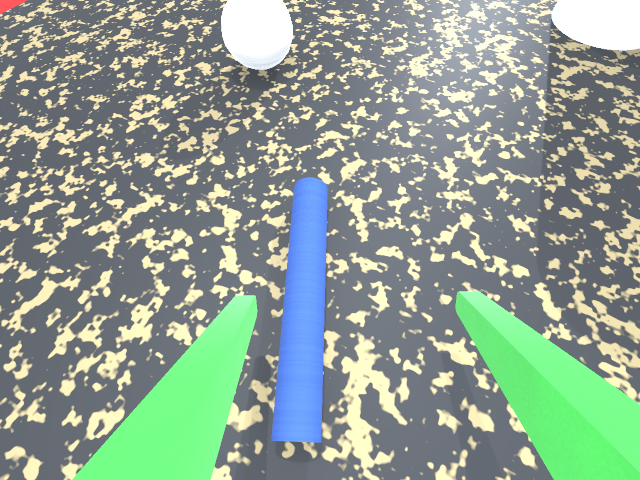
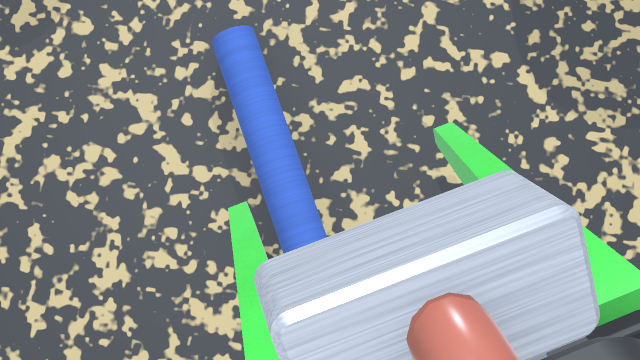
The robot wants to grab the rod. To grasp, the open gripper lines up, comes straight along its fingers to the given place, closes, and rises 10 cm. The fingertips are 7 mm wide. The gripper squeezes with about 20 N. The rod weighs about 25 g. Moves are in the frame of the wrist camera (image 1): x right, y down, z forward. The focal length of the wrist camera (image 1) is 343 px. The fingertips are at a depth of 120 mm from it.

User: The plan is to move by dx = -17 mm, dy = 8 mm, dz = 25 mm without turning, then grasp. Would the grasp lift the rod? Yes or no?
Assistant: Yes

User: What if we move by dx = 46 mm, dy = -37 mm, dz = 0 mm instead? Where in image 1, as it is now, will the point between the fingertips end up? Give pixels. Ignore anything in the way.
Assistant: [486, 195]

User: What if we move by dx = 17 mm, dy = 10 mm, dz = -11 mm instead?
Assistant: [413, 338]

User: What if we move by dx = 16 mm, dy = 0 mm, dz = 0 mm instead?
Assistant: [400, 301]

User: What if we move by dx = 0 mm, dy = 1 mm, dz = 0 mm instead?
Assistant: [355, 305]

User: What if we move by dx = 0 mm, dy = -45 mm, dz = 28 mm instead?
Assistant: [349, 185]

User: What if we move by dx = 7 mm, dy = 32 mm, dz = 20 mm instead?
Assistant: [368, 372]

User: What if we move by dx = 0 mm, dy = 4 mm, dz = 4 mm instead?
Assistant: [354, 309]
